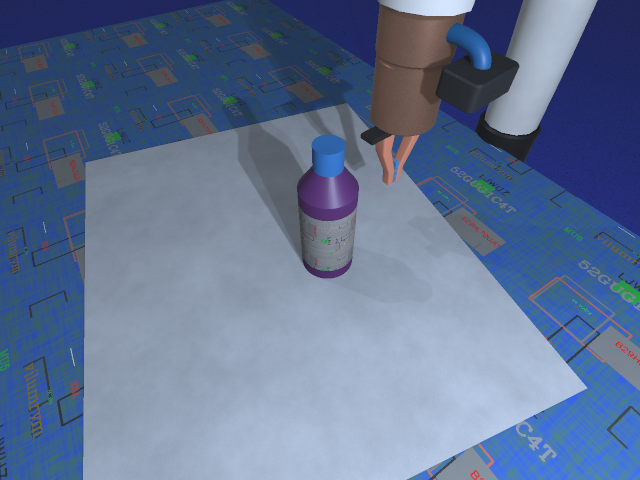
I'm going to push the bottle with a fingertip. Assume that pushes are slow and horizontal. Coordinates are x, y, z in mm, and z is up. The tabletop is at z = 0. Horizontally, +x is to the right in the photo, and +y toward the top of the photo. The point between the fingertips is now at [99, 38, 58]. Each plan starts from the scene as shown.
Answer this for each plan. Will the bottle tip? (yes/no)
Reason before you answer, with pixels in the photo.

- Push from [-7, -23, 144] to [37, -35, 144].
Center of mass: [327, 219]
Path: [291, 151] to [342, 159]
The push is 144 mm up, and the edge of the base is 29 mm past the center of mass.
Tipping takes table friction over about 0.2, and most tables have more.
Answer: yes

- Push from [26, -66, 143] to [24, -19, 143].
Center of mass: [327, 219]
Path: [330, 186] to [327, 150]
The push is 143 mm up, and the edge of the base is 29 mm past the center of mass.
Tipping takes table friction over about 0.2, and most tables have more.
Answer: yes
